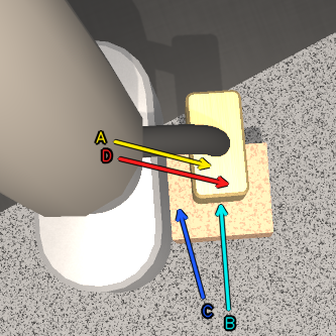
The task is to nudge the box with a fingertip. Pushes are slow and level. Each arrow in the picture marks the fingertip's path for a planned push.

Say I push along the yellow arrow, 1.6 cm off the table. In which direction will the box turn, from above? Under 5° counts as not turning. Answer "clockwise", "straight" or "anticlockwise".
clockwise
